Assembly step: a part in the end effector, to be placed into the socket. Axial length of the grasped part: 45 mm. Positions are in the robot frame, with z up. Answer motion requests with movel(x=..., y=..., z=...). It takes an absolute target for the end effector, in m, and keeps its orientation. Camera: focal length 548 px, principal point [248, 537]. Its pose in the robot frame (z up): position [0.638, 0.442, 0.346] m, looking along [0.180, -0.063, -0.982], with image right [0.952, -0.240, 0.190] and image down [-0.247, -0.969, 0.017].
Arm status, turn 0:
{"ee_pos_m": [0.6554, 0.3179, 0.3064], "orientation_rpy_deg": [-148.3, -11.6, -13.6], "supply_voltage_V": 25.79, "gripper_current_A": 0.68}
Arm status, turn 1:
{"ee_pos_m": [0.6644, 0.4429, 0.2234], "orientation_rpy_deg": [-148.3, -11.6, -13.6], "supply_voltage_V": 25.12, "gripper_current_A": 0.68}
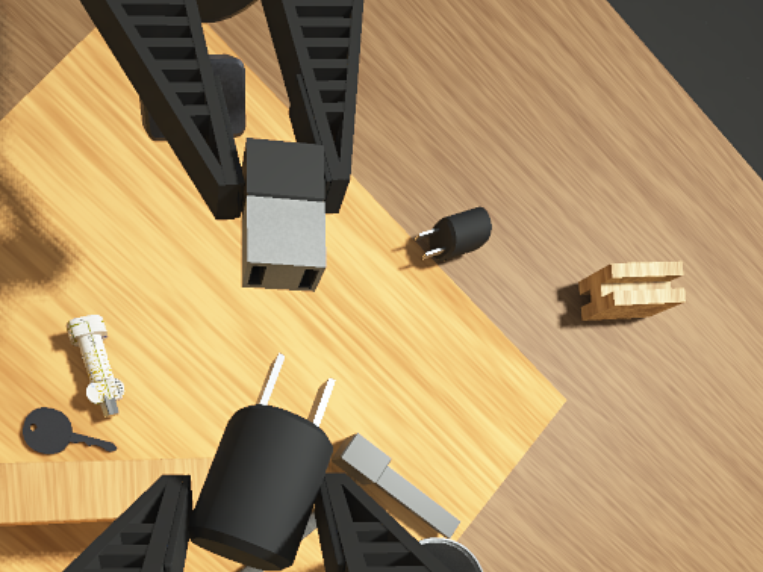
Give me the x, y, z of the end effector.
[0.6644, 0.4429, 0.2234]
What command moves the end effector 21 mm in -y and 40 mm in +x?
movel(x=0.7044, y=0.4219, z=0.2234)
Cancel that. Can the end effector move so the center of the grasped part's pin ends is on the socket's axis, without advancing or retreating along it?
movel(x=0.6614, y=0.4431, z=0.2176)
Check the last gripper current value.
0.68 A
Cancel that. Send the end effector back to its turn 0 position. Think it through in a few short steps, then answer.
Now at [0.6644, 0.4429, 0.2234]
Move by [-0.0090, -0.1250, 0.0830]
x: 0.6644 - 0.0090 = 0.6554
y: 0.4429 - 0.1250 = 0.3179
z: 0.2234 + 0.0830 = 0.3064
Final answer: movel(x=0.6554, y=0.3179, z=0.3064)
